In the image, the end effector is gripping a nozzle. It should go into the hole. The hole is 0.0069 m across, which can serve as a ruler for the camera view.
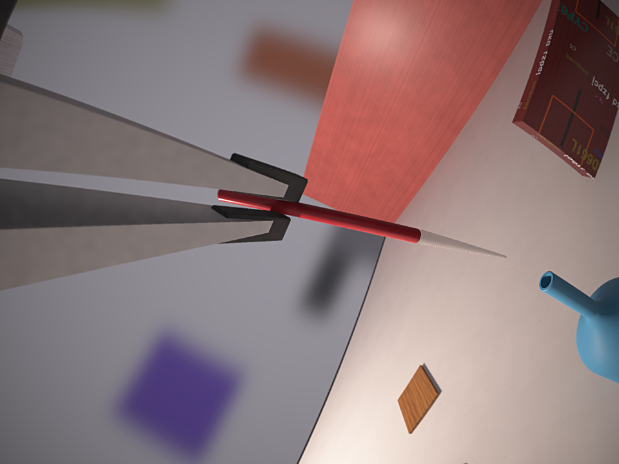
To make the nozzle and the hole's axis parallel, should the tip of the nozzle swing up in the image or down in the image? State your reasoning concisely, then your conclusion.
Tip at [506, 257]
50 mm back along its center line: [393, 230]
If it were straight, that would be at [402, 202]
The difference has a component of 29.9 px down in the image
At about 2.7 px/mm, that's 29.9 / 2.7 = 11.1 mm
Its back end leans asin(11.1 / 50) = 13° that way, so its tip points up in the image
Answer: Down
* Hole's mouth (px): [545, 280]
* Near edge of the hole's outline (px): [550, 283]
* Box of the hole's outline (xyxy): [540, 273, 551, 288]
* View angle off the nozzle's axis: 58°
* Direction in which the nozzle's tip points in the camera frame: [0.97, 0.22, -0.09]
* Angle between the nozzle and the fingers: 70°
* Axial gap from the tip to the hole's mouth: 25.7 mm
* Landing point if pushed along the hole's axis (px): [545, 280]
